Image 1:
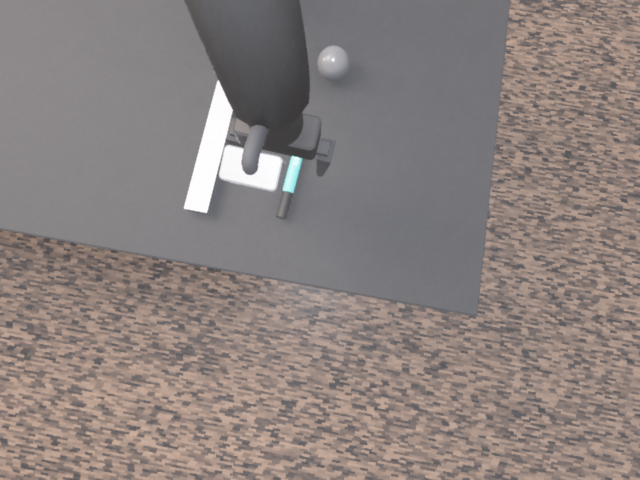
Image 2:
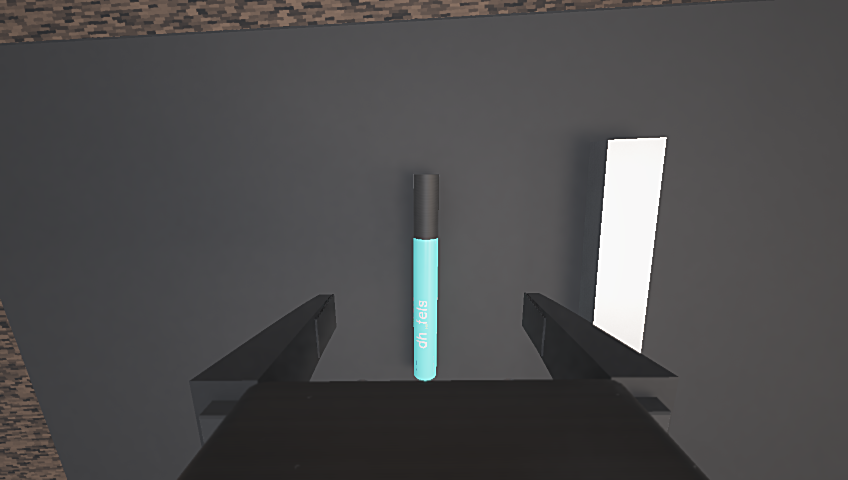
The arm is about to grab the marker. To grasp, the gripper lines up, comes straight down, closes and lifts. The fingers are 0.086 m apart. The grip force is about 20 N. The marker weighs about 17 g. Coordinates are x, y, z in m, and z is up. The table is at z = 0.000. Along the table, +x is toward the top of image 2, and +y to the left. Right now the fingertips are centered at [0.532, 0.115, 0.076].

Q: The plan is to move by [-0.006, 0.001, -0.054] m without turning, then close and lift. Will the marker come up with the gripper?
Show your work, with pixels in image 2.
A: Open fingertips: [356, 282] and [493, 281]
Their height above the table: 0.022 m
Way in: clear.
Between the pads: nothing. They close 0.006 m short of it.
Answer: No.

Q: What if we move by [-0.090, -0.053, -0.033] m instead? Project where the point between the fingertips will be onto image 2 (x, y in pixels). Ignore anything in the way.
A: [513, 421]

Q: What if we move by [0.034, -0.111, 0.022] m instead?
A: [730, 249]

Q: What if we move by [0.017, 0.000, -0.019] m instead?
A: [428, 262]

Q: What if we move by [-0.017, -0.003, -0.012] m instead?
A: [434, 330]
